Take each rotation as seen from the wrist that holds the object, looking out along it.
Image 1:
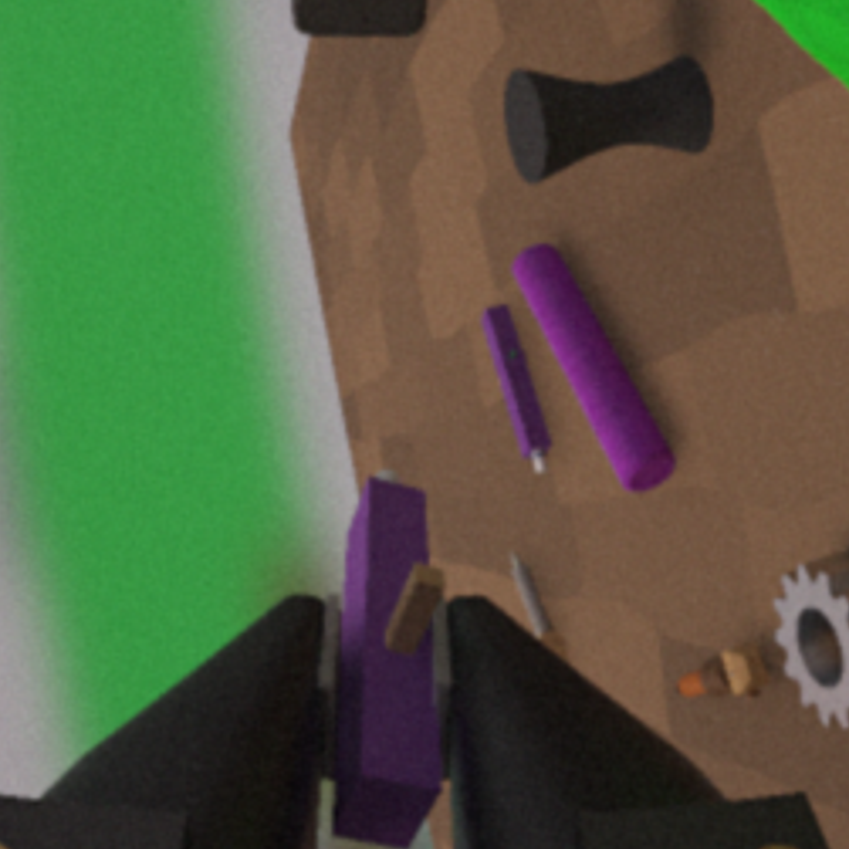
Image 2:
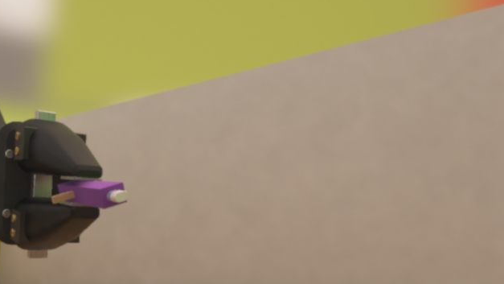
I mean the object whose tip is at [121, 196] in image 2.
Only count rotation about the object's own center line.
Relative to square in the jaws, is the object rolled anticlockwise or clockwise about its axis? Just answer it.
Clockwise
